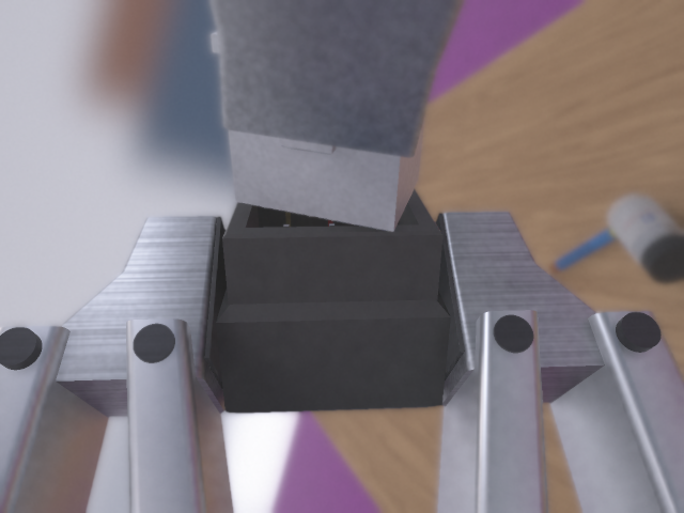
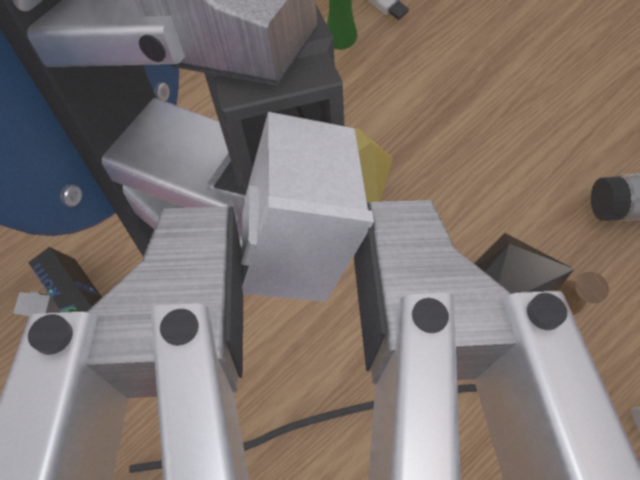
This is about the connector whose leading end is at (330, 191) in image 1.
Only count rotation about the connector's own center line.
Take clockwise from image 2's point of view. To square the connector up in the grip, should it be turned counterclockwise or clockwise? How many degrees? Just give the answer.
15 degrees counterclockwise
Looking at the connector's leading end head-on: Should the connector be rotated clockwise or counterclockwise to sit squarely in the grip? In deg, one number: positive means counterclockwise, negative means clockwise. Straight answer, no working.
-15
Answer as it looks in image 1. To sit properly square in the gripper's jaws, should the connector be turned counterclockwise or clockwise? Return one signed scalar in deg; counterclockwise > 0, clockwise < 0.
+15
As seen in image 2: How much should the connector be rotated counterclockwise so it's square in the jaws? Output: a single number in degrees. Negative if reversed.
+15
